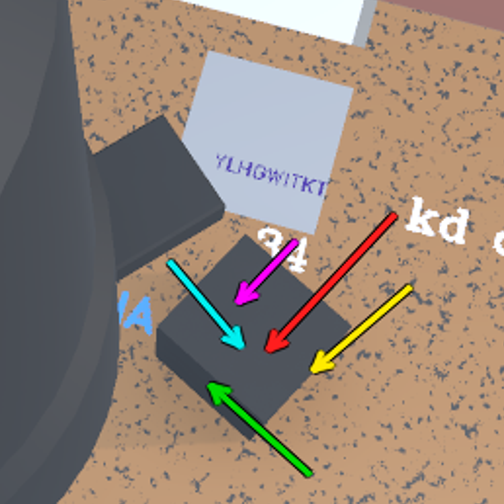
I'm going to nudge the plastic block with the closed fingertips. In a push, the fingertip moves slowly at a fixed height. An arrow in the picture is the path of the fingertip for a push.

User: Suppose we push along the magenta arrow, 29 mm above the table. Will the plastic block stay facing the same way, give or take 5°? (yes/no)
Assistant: no
